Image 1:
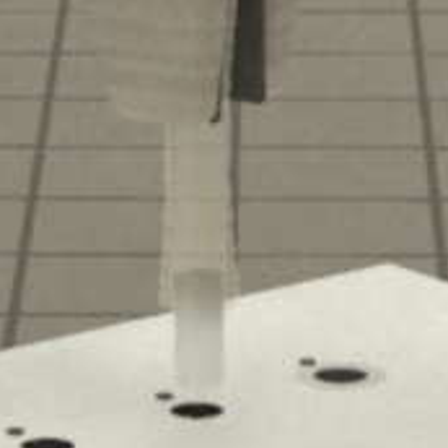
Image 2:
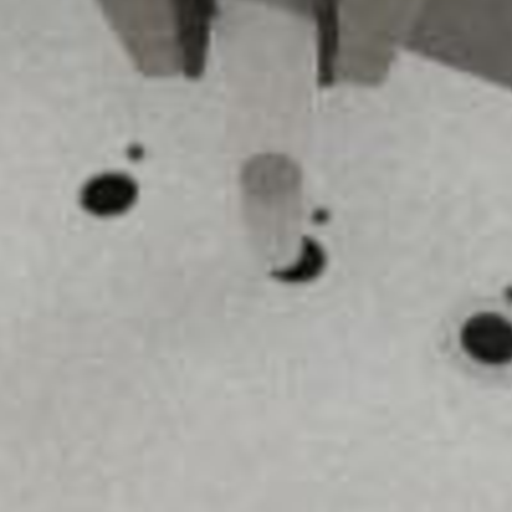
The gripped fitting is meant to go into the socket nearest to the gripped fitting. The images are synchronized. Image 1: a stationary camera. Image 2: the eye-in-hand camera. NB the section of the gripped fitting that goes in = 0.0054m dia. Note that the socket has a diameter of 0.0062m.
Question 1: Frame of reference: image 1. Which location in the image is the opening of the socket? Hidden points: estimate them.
[196, 410]
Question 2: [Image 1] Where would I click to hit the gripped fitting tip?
[199, 382]
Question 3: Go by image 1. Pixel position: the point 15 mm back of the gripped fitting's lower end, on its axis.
[198, 251]
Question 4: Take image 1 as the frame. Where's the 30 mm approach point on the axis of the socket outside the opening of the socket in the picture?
[196, 149]
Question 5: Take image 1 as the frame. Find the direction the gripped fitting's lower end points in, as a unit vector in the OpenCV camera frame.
[0.02, 0.96, 0.27]
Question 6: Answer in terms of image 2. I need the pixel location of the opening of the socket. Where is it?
[295, 258]
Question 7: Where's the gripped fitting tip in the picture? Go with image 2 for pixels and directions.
[272, 249]
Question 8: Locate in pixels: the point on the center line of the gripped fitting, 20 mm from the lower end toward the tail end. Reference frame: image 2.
[269, 122]
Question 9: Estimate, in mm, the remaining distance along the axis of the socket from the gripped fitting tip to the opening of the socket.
4.1 mm
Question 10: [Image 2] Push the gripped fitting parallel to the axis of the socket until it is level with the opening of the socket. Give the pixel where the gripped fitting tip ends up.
[272, 271]
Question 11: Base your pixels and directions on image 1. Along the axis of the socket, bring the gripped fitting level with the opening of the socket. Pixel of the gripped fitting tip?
[199, 417]
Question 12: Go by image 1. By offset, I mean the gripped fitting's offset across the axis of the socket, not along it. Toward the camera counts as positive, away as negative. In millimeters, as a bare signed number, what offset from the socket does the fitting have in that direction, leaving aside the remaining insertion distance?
2.7
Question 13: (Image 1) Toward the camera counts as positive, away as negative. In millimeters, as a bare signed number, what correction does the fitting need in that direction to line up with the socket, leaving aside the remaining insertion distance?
-2.7
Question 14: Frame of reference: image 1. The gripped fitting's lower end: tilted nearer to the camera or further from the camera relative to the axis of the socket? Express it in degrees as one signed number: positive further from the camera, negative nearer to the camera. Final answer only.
1
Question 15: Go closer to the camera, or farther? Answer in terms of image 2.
Farther.
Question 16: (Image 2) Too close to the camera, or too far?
Too close.
